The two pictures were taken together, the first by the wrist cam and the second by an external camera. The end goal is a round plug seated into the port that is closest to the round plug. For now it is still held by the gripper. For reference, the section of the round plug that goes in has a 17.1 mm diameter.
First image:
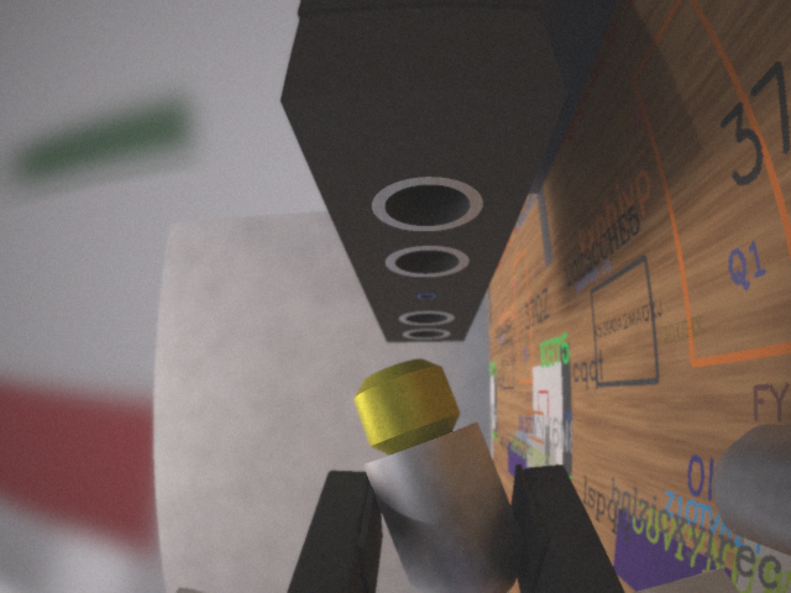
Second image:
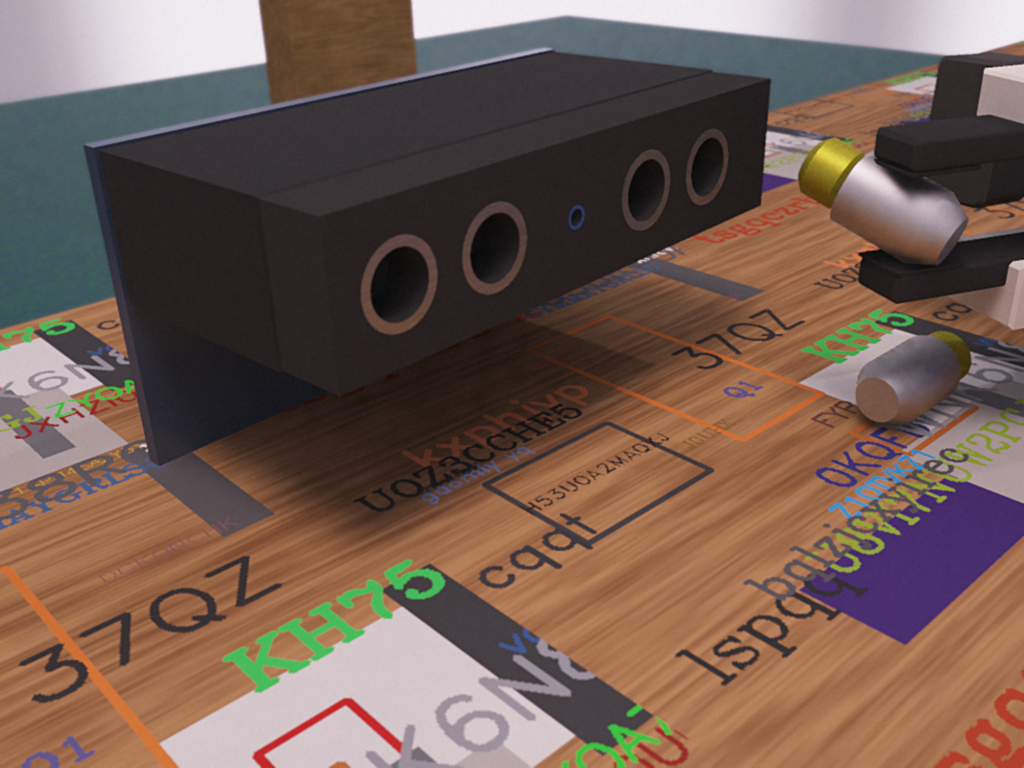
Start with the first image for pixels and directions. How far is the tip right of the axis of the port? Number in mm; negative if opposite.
-7.0
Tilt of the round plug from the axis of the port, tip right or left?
left
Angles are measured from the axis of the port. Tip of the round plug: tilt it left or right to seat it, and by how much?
Right by 20°
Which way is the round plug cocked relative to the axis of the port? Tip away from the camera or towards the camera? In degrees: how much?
3° away
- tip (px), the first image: (393, 371)
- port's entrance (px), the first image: (427, 206)
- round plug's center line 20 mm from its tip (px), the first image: (432, 474)
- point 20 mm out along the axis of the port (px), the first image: (430, 300)
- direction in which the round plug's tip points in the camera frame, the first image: [-0.34, -0.88, 0.33]
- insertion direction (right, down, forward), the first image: [0.00, -0.96, 0.30]
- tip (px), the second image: (810, 161)
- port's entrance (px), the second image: (707, 167)
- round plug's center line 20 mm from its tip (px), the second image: (873, 196)
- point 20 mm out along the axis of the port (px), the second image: (766, 178)
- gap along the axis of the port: 33.3 mm
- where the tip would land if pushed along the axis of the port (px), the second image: (708, 144)
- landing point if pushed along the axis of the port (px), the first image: (393, 208)
